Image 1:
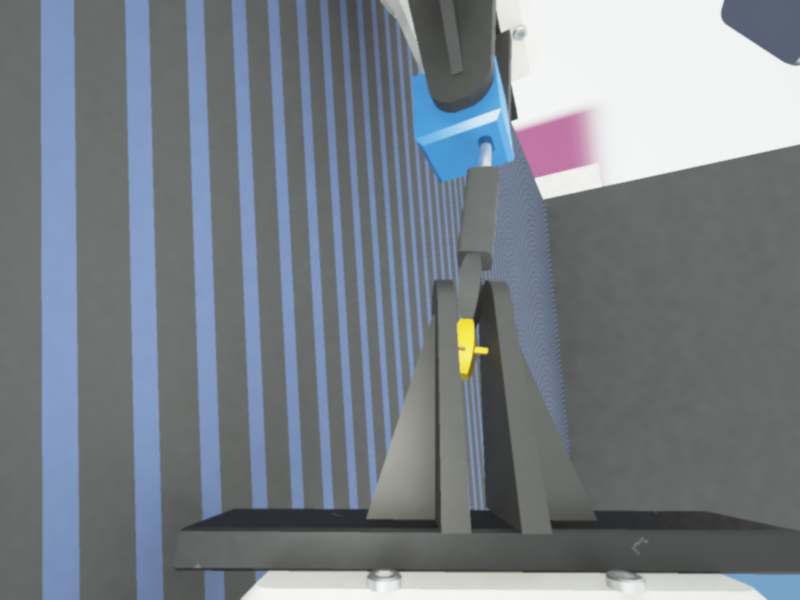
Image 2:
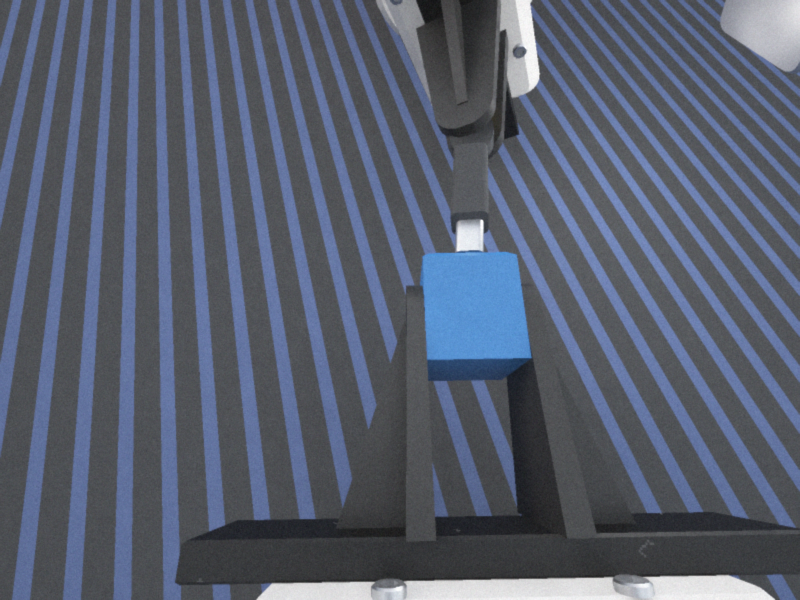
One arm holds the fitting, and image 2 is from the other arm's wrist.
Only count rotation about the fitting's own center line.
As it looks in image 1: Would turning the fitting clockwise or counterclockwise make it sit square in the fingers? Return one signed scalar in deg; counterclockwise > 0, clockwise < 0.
-13
